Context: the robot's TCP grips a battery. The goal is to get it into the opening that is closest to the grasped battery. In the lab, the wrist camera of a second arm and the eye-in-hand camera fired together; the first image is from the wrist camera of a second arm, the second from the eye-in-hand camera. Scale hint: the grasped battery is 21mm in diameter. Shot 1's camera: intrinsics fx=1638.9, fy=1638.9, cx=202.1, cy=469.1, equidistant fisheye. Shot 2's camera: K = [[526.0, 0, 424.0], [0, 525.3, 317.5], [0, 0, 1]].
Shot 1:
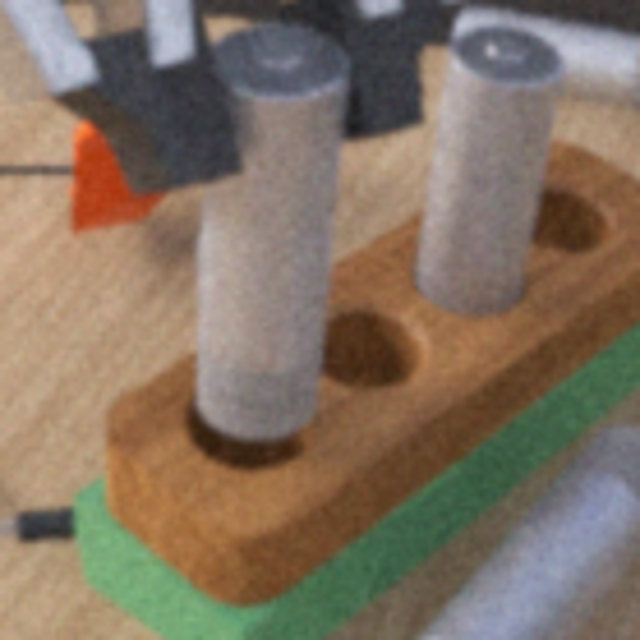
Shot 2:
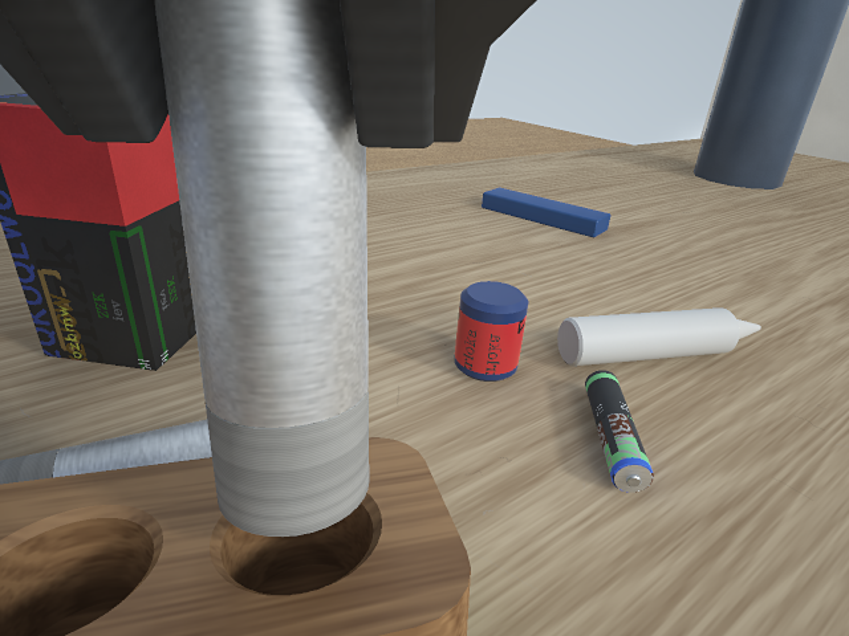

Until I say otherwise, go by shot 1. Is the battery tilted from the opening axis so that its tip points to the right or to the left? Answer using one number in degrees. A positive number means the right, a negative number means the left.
0.5
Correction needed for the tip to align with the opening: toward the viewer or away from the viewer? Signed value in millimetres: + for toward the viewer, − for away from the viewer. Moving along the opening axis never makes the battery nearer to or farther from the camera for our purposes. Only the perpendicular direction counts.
-1
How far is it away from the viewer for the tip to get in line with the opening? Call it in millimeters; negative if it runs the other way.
1
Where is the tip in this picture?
(257, 398)
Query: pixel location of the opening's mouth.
(251, 421)
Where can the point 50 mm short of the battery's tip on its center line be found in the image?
(271, 167)
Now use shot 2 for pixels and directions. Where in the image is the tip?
(295, 486)
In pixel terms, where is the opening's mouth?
(298, 526)
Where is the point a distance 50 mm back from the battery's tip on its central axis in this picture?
(271, 113)
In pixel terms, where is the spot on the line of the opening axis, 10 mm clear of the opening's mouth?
(294, 468)
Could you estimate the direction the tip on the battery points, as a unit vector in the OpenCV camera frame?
[-0.03, 0.94, 0.33]
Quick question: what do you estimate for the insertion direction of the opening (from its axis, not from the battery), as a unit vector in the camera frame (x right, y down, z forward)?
[-0.02, 0.94, 0.33]
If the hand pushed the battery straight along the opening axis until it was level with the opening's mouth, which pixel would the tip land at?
(298, 522)
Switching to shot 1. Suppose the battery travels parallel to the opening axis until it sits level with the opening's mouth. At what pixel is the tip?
(255, 424)
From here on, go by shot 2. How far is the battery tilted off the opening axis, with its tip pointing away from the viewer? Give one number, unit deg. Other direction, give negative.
0.3
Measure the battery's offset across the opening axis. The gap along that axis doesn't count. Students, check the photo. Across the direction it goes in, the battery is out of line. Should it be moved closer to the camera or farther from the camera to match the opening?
Closer
